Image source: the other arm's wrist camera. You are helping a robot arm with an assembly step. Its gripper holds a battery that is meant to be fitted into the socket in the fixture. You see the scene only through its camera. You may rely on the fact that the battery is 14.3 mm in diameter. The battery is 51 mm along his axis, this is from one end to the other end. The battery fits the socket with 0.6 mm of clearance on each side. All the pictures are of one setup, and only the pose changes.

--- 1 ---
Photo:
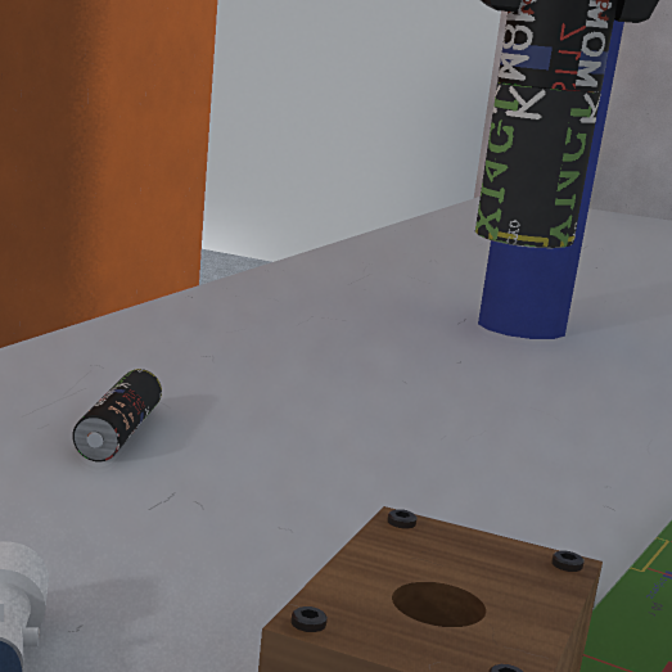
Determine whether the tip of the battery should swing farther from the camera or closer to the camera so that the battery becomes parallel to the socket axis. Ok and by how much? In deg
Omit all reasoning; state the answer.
0°
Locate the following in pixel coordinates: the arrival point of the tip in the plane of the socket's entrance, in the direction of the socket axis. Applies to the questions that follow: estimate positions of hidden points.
[463, 603]

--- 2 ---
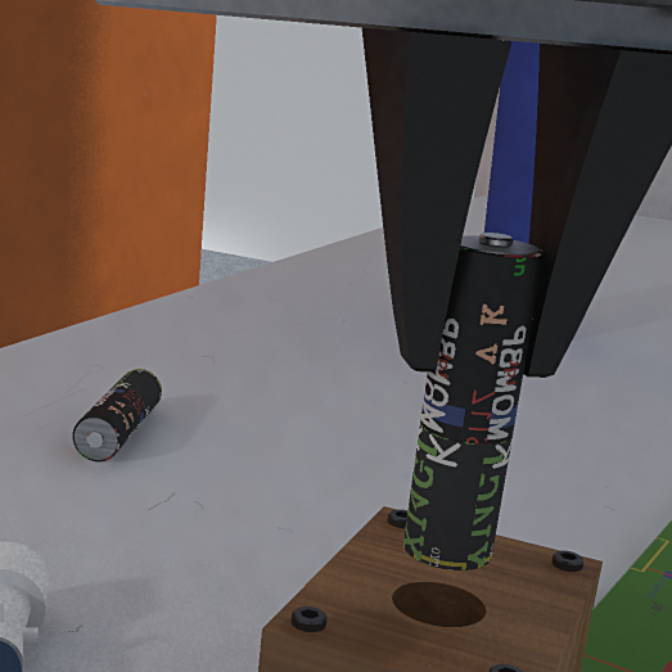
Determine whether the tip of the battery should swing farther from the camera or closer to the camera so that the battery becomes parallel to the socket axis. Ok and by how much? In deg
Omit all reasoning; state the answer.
0°
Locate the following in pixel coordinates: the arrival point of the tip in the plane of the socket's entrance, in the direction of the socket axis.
[438, 603]

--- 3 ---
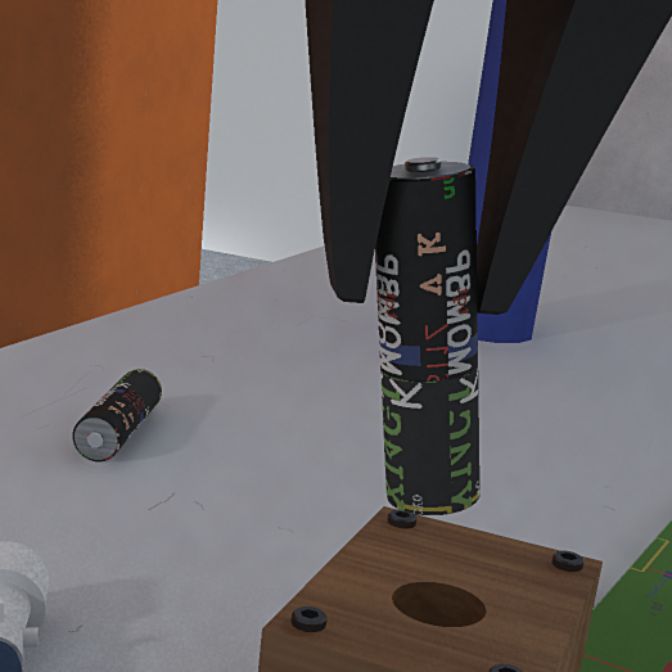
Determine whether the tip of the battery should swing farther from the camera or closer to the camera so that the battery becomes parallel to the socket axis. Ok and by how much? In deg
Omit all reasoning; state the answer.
3° closer
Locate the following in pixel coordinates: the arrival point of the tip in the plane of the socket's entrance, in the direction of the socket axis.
[415, 614]

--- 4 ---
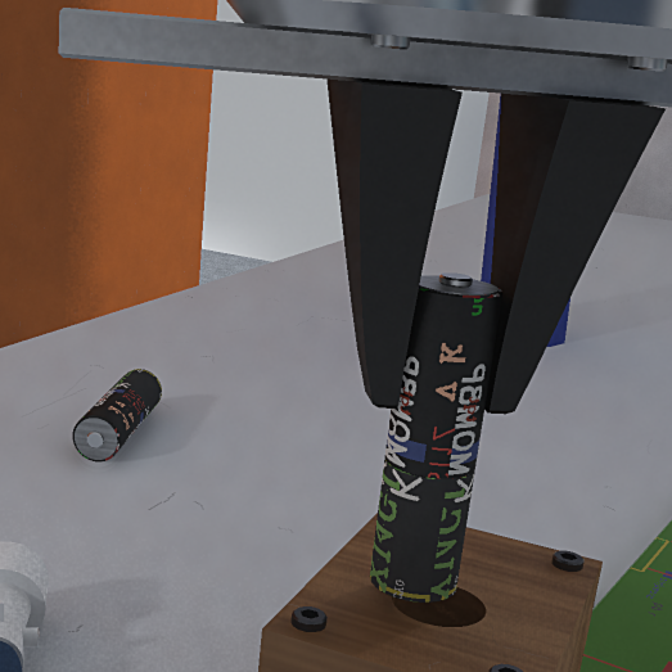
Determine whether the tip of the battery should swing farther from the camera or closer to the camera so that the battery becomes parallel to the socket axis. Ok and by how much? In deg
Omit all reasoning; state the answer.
1° farther
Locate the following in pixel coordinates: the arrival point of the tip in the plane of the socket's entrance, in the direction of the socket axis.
[410, 598]

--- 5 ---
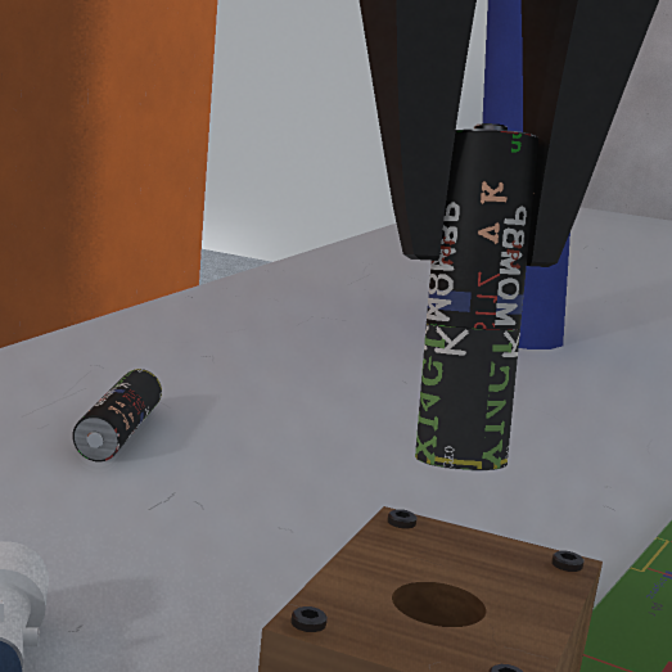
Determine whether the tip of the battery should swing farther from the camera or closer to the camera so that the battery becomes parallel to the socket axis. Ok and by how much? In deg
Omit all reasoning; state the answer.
10° farther
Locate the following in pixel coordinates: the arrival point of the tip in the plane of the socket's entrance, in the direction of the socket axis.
[438, 603]

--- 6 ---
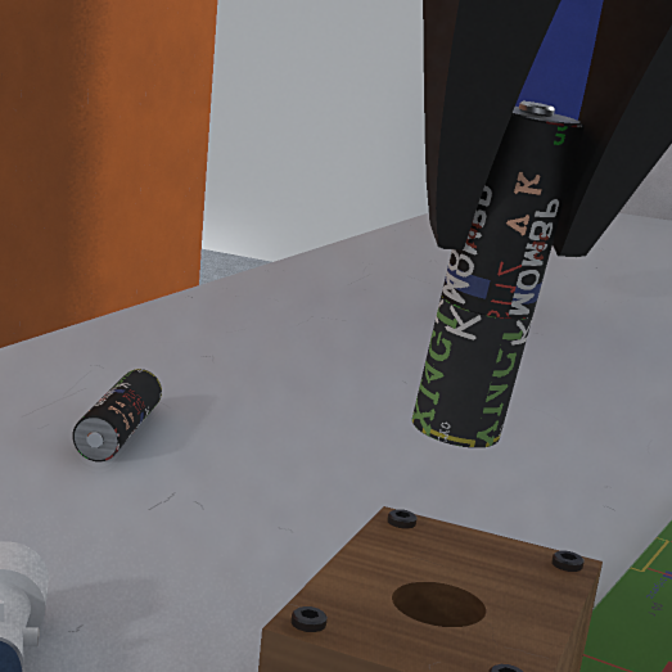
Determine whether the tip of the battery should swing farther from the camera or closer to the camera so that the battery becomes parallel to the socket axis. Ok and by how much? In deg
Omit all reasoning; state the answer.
2° closer
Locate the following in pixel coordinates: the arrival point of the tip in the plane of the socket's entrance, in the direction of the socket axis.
[431, 586]

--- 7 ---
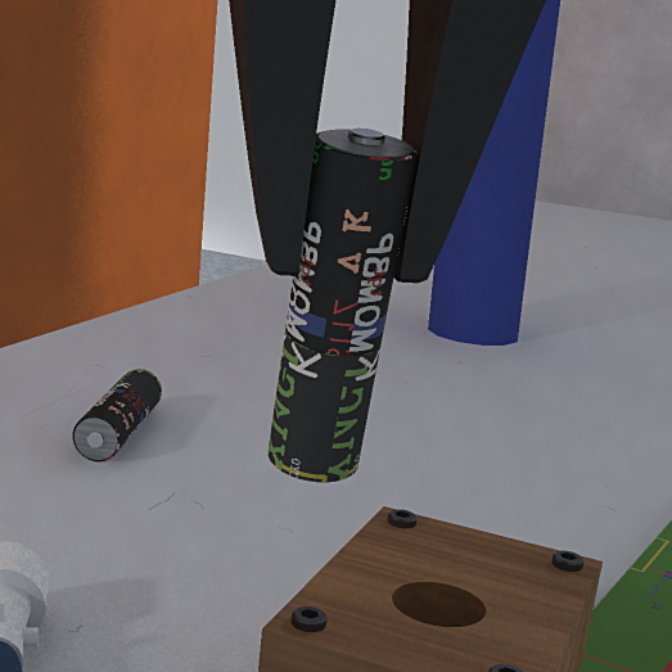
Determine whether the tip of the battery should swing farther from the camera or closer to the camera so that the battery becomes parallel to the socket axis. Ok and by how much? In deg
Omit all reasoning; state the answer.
8° closer
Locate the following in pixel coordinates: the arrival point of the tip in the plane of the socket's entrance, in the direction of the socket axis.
[298, 594]

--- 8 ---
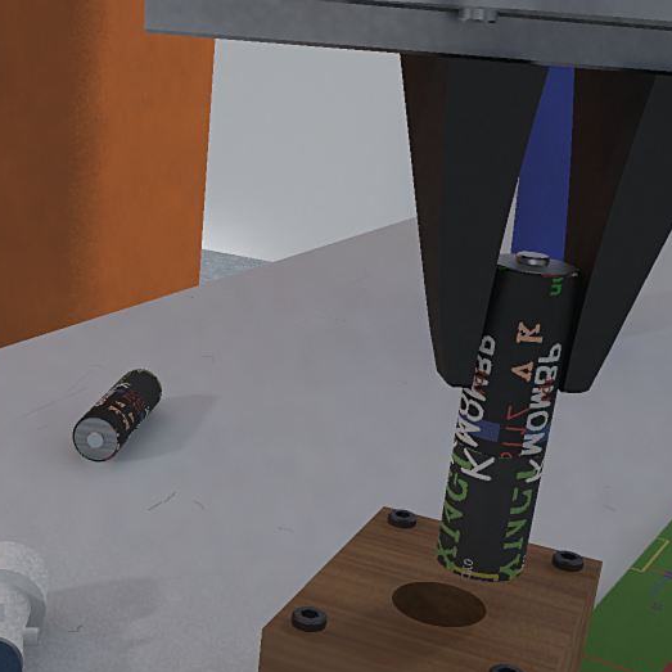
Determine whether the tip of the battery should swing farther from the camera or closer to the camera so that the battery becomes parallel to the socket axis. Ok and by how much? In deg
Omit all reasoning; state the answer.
0°
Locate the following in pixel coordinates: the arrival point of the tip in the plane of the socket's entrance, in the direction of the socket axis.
[472, 599]
